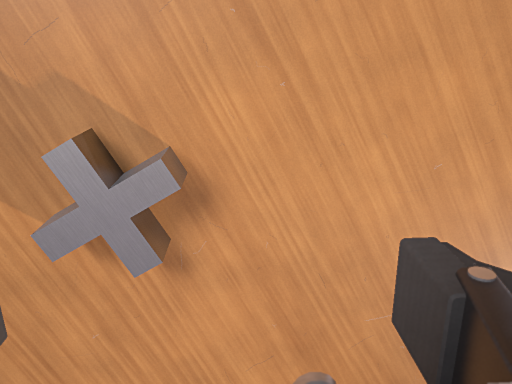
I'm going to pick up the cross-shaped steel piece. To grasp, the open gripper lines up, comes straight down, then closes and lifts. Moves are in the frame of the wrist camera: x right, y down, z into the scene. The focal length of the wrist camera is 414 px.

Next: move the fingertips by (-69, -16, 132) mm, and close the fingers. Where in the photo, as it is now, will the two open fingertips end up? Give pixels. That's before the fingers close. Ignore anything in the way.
(22, 205) and (188, 201)

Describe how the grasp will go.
It's held firmly, and lifts cleanly.

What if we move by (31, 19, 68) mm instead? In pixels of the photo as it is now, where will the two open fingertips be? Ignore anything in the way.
(186, 302) and (415, 293)

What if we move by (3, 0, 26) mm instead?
(64, 273) and (373, 263)

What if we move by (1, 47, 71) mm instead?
(112, 369) and (337, 360)

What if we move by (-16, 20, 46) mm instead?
(37, 322) and (303, 312)

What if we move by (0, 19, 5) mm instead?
(11, 371) and (388, 356)

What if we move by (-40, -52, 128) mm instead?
(73, 137) and (241, 134)
